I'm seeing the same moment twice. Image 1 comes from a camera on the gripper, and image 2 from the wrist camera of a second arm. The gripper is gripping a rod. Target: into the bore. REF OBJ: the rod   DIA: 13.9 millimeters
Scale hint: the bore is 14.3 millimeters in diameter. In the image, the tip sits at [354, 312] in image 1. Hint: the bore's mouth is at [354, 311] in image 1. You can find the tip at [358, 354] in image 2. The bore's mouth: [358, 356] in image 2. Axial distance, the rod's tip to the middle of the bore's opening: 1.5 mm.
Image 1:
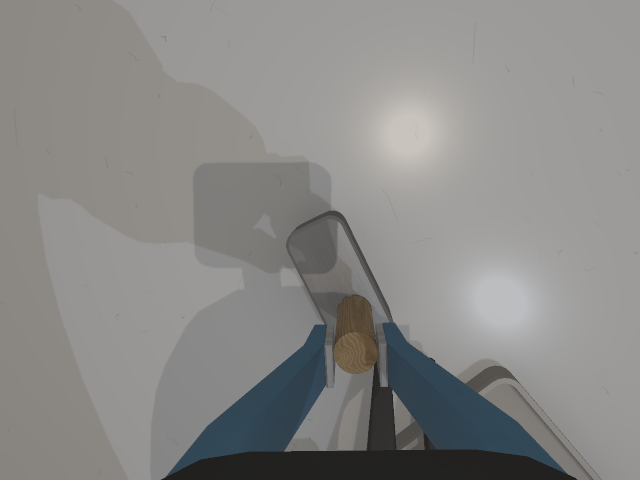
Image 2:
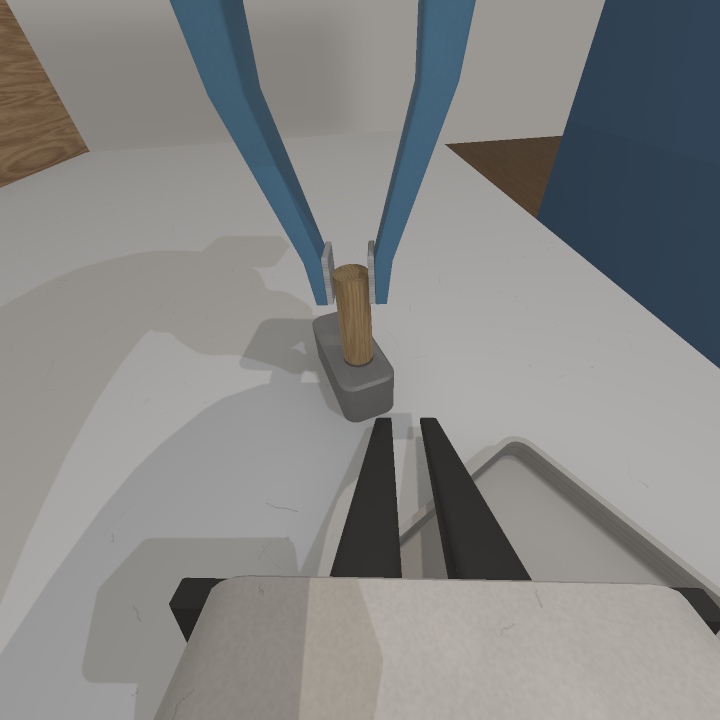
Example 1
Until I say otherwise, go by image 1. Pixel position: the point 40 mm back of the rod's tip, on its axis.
[355, 350]
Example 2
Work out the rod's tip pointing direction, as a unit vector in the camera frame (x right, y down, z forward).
[0.07, -0.15, 0.99]
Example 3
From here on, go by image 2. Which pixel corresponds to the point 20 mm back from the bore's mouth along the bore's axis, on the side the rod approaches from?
[355, 323]
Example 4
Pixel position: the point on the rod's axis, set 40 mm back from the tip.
[351, 278]
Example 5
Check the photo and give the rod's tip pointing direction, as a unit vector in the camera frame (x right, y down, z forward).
[0.05, 0.72, 0.69]
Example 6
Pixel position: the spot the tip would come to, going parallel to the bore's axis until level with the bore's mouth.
[358, 356]
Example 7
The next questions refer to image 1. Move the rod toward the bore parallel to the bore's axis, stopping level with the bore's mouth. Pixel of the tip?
[354, 311]
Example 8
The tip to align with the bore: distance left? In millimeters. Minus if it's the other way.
0.0
